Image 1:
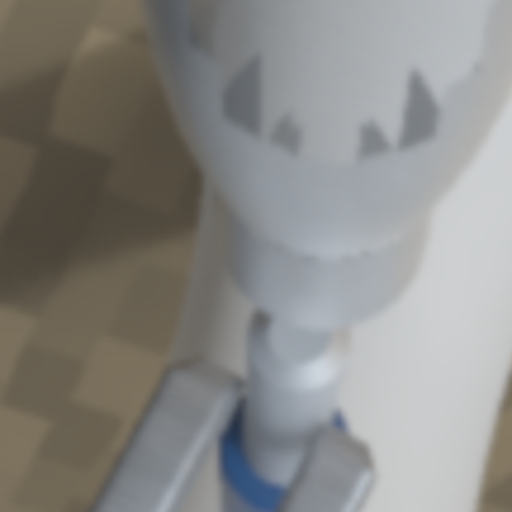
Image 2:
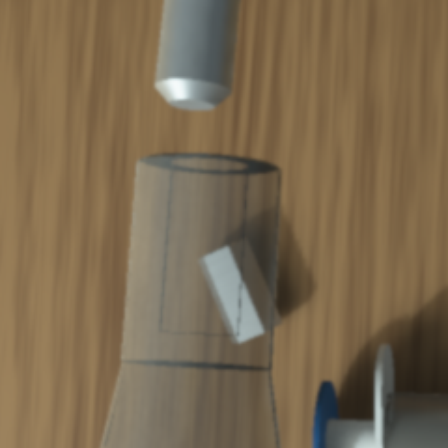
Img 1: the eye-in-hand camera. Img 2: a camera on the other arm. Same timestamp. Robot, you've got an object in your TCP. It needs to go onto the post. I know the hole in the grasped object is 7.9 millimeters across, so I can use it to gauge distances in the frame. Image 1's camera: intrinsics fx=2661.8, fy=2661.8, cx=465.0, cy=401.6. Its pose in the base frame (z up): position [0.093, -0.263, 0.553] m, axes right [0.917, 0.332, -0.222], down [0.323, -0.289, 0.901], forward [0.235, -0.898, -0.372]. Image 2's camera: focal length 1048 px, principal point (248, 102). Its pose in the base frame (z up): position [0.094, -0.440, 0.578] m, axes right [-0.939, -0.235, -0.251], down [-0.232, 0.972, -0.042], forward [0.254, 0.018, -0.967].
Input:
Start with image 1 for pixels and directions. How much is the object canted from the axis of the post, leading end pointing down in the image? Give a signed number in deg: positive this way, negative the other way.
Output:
2

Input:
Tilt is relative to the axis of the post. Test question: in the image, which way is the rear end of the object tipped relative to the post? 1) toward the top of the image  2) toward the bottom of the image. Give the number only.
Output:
1
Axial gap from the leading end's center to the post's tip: 4.5 mm
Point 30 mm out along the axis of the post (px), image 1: (311, 246)
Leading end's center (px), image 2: (209, 164)
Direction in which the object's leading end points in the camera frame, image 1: [-0.07, 0.19, 0.98]
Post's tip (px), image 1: (299, 334)
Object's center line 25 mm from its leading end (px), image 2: (193, 417)
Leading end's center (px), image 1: (322, 227)
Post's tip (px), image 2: (191, 104)
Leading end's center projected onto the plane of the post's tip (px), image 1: (320, 241)

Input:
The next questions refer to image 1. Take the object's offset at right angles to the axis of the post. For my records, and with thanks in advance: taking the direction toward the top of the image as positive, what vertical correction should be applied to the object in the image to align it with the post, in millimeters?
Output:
-6.9 mm

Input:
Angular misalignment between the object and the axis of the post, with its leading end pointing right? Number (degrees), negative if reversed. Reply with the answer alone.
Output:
1
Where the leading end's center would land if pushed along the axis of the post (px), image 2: (214, 121)
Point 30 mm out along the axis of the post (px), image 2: (159, 425)

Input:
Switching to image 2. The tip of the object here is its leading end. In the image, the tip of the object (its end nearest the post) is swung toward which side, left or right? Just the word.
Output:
left

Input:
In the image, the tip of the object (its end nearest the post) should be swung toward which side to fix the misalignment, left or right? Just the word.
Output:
right
